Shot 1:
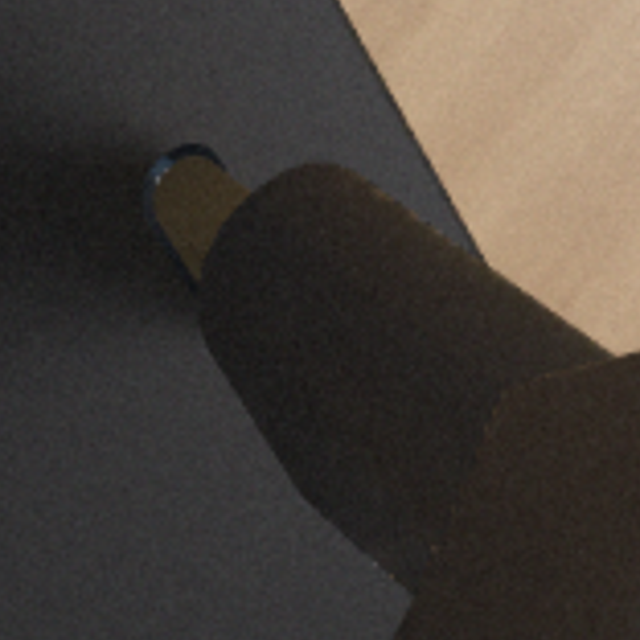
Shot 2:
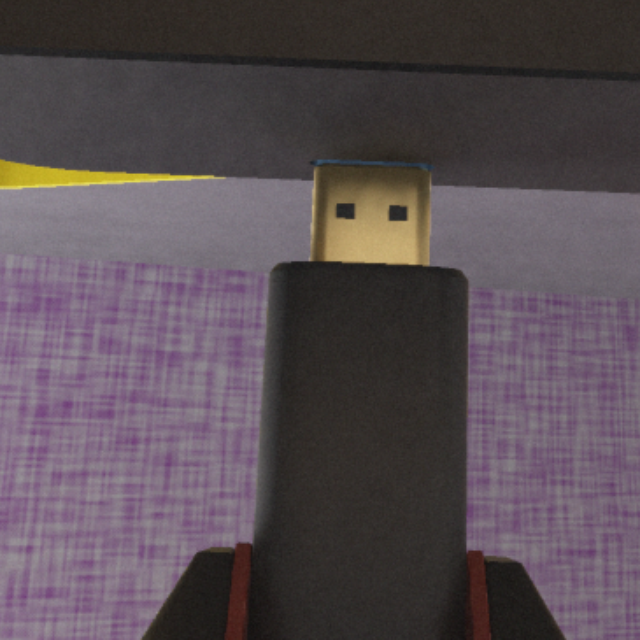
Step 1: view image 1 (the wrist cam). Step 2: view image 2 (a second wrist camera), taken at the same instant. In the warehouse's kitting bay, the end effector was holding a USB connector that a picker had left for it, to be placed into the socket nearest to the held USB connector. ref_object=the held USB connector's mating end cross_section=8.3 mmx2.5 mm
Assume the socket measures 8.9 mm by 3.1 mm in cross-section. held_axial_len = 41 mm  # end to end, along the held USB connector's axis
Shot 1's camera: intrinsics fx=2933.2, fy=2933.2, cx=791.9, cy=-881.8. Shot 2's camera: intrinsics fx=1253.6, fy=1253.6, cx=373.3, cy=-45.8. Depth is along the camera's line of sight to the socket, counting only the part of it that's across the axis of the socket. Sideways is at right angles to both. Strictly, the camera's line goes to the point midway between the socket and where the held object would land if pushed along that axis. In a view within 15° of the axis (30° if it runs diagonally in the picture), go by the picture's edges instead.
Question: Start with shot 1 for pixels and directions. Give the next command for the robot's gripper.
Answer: It's lined up and straight, so slide it straight in.
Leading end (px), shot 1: (218, 247)
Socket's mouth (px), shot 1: (218, 246)
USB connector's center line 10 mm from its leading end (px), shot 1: (376, 373)
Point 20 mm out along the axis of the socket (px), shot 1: (561, 520)
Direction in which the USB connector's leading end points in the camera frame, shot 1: [-0.65, -0.11, 0.75]
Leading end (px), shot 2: (373, 167)
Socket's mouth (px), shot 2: (371, 165)
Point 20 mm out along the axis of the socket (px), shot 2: (361, 468)
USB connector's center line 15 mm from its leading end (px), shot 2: (365, 390)
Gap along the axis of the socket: 0.2 mm
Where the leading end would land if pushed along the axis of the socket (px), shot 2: (373, 165)
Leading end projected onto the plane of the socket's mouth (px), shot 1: (215, 245)
